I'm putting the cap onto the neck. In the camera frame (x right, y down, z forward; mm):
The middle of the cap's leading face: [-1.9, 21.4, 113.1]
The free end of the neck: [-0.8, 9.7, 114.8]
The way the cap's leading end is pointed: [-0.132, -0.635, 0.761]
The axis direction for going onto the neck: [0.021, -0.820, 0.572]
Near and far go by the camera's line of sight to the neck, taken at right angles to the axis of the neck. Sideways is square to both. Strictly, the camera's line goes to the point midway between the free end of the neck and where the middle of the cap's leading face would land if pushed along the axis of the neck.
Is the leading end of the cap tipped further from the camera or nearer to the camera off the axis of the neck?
Further

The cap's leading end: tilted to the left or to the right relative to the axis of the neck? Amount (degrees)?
Left, 8°

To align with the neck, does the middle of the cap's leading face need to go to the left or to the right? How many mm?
Right, 1 mm

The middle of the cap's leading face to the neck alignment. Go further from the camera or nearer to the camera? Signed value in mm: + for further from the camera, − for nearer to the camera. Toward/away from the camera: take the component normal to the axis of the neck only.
-5
